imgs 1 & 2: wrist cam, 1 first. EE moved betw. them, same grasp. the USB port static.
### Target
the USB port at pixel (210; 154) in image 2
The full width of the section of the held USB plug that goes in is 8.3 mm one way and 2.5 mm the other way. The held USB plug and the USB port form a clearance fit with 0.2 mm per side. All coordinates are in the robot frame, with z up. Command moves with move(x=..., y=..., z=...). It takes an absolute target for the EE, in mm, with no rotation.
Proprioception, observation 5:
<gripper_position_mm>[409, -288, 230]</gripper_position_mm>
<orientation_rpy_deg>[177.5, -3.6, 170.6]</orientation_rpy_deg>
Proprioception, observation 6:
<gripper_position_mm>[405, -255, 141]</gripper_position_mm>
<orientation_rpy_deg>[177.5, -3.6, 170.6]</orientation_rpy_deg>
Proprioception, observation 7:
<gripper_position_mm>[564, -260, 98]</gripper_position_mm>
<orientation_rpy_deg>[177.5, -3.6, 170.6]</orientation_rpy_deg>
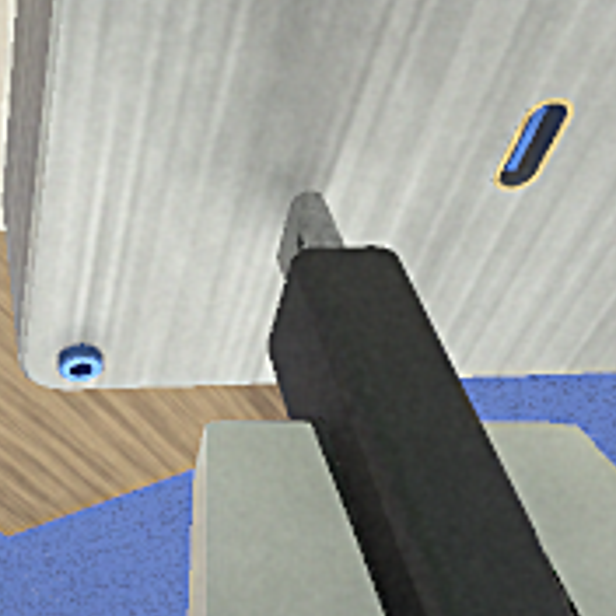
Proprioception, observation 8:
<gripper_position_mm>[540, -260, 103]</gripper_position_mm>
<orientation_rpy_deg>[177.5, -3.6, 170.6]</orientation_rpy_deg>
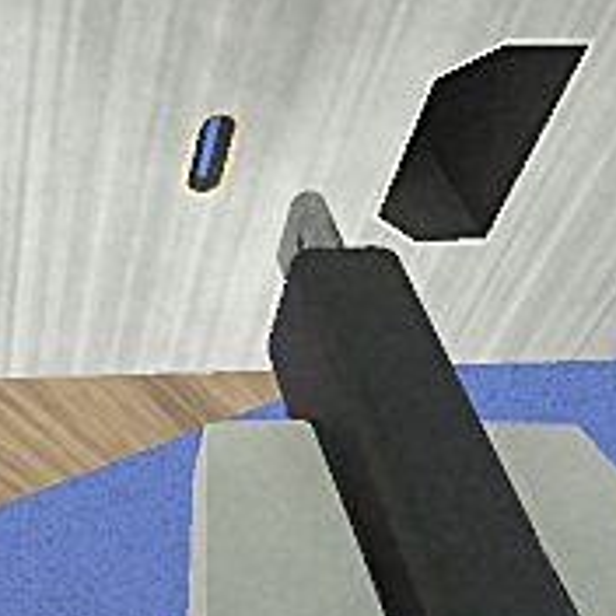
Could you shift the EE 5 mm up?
move(x=540, y=-260, z=108)
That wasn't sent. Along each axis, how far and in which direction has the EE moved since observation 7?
[-24, 0, 5]
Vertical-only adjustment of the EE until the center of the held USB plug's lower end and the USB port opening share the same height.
move(x=540, y=-260, z=97)
